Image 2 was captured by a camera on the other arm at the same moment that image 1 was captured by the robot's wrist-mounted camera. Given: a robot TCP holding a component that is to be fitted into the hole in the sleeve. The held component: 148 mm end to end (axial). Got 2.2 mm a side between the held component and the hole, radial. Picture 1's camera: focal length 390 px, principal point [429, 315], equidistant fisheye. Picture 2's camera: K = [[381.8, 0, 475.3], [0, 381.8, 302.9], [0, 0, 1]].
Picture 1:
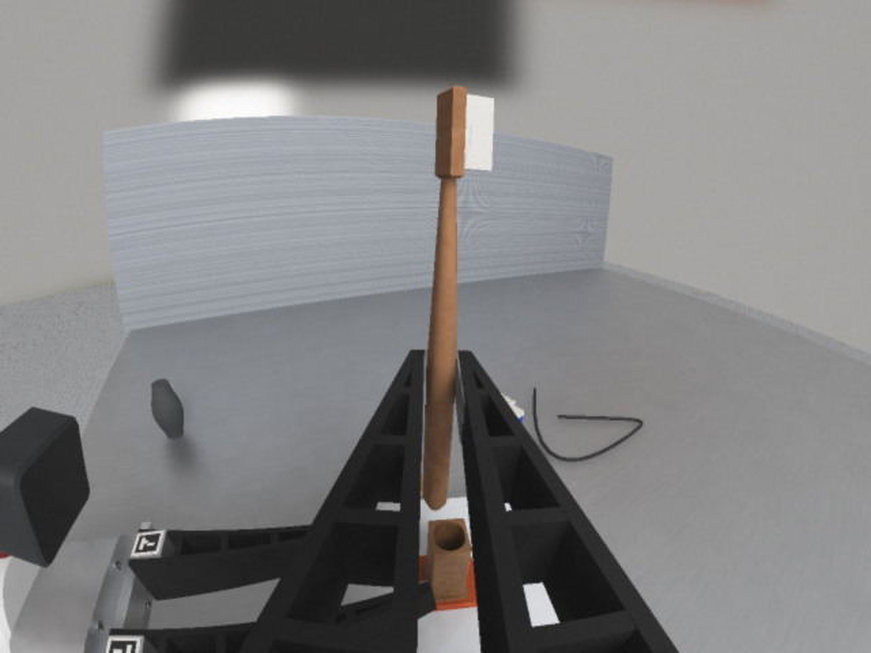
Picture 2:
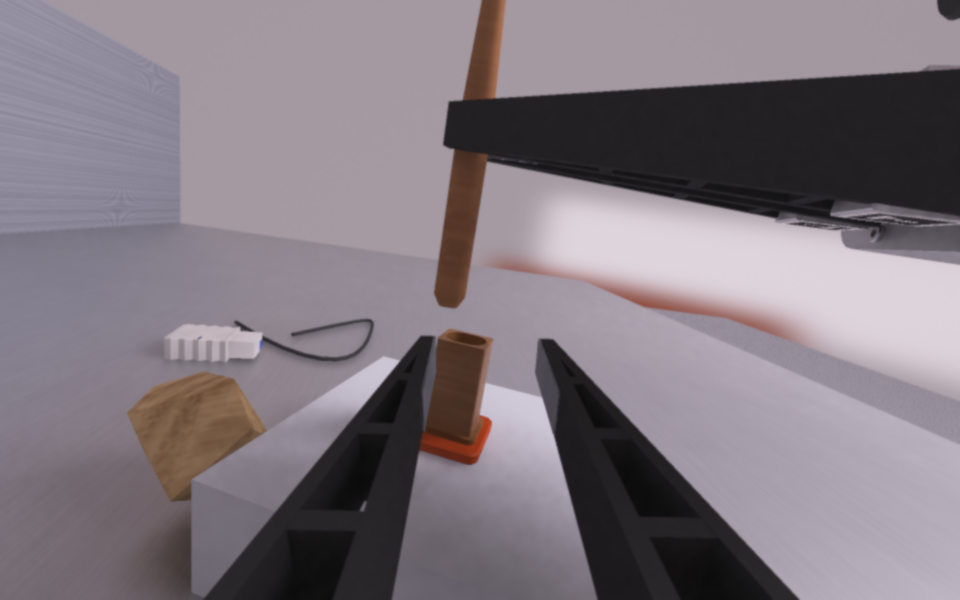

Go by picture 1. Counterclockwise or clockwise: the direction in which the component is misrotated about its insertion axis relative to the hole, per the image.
counterclockwise
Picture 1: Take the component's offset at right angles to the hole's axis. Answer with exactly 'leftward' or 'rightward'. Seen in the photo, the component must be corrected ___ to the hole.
rightward
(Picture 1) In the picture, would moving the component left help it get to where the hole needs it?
No
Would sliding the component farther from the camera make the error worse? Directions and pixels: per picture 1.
Yes
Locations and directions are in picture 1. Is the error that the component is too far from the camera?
Yes
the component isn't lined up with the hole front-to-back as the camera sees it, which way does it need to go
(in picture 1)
forward, toward the camera
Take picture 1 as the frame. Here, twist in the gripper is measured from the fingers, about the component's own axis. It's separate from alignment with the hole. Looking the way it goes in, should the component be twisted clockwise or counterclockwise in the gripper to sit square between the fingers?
It should be twisted clockwise in the gripper.
